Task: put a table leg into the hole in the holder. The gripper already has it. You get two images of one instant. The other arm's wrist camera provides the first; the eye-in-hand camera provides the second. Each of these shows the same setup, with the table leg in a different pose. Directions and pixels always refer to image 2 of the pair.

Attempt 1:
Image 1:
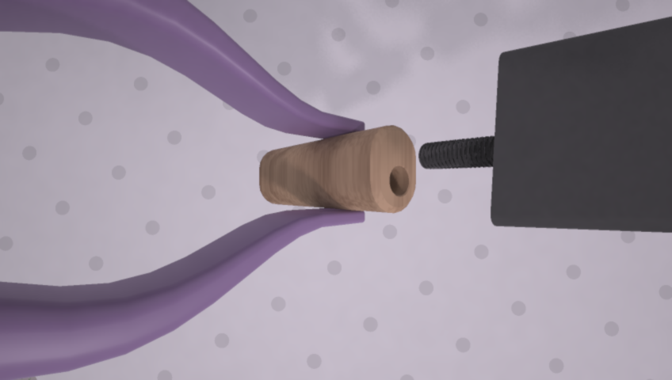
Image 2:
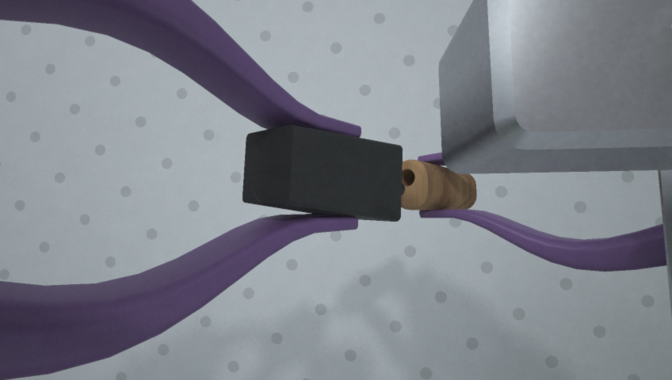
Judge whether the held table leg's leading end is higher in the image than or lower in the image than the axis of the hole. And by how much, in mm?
5.1 mm lower
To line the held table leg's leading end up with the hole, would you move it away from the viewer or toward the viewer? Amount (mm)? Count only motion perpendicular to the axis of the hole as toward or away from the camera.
1.8 mm away
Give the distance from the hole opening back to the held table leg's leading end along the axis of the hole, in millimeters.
8.1

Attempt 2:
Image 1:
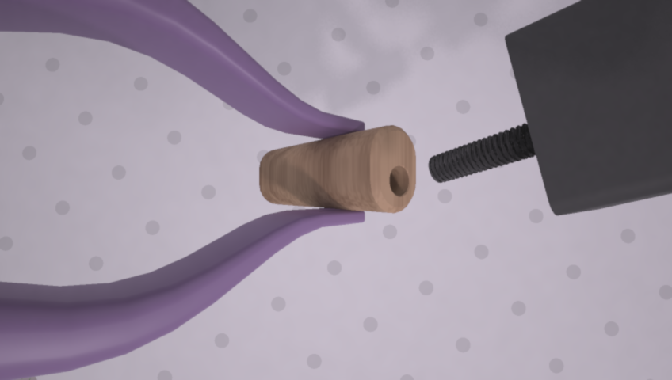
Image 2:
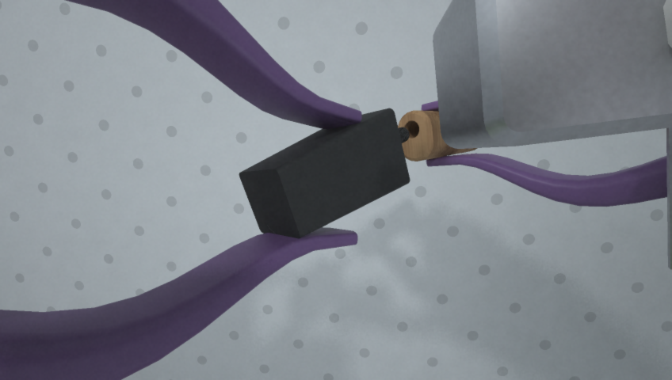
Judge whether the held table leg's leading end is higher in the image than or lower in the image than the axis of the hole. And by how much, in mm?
1.6 mm lower
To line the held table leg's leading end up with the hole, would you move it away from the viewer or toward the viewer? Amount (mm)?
3.6 mm away
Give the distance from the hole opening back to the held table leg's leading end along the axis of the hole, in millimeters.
12.4

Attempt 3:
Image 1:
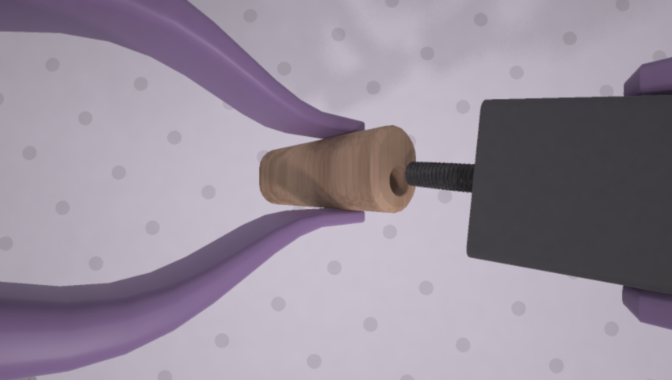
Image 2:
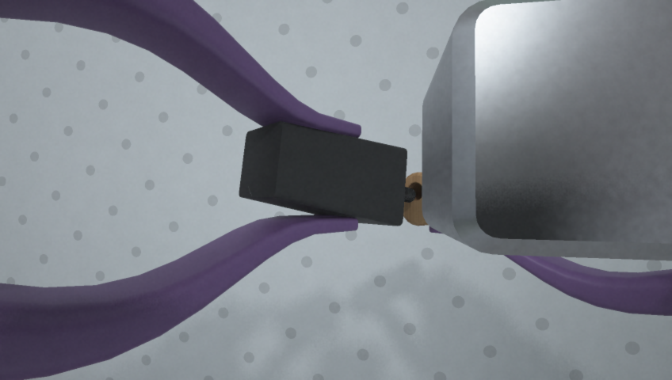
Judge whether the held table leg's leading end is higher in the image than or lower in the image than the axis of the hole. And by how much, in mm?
1.6 mm lower
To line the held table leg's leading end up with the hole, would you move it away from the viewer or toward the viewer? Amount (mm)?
0.1 mm toward
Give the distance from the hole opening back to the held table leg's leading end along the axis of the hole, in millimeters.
3.4
